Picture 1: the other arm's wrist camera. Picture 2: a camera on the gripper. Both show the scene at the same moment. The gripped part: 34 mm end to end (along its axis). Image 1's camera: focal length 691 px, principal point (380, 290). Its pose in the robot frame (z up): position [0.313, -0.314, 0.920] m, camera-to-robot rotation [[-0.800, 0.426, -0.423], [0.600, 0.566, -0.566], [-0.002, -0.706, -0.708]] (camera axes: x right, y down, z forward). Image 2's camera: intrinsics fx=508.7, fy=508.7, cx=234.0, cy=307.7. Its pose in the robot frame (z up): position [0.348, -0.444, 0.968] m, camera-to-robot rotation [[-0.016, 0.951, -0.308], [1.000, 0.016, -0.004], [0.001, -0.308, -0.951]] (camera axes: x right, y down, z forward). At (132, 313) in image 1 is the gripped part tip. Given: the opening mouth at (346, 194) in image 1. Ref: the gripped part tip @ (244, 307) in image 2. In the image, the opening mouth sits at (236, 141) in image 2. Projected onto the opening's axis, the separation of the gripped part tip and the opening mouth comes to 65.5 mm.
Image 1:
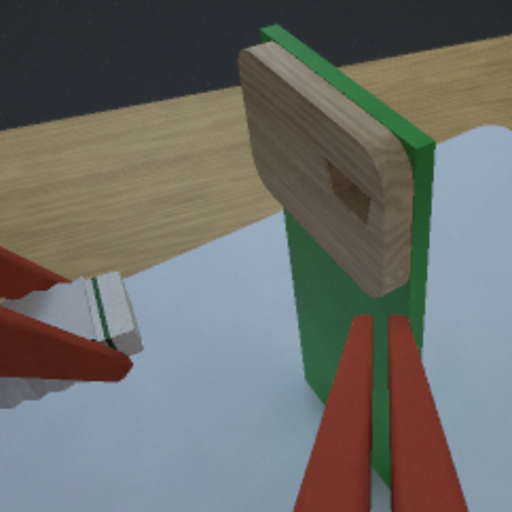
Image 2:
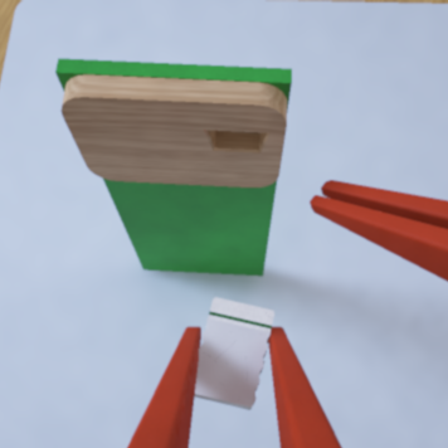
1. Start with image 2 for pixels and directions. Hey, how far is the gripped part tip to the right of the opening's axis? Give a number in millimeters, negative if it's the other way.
6.1
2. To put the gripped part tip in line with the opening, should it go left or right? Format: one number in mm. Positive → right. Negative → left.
-6.1
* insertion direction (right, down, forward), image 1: [0.82, -0.40, 0.40]
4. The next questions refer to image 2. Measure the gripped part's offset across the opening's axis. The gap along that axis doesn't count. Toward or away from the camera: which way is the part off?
Away from the camera
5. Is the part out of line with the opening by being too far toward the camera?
No
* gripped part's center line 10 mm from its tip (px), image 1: (89, 326)
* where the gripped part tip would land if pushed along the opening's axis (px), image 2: (252, 148)
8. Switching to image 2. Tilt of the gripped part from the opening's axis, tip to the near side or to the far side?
near side
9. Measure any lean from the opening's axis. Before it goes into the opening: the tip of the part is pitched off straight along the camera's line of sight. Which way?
Toward the lens
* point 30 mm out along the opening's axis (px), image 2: (232, 211)
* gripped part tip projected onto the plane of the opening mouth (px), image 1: (358, 215)
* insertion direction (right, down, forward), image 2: [0.05, -0.95, 0.31]
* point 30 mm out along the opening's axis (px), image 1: (250, 234)
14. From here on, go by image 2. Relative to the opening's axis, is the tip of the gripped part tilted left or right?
right
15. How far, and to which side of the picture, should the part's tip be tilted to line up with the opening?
10° to the left
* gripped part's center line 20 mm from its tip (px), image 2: (230, 362)
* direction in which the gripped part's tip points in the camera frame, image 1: [0.91, -0.32, 0.26]
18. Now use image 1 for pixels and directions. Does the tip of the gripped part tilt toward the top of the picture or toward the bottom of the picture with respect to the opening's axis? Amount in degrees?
down, 5°
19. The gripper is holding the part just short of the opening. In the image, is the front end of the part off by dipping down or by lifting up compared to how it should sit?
down
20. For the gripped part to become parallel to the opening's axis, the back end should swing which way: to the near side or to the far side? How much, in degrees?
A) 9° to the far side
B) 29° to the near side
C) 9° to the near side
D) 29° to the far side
C
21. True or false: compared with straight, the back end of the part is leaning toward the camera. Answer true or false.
false
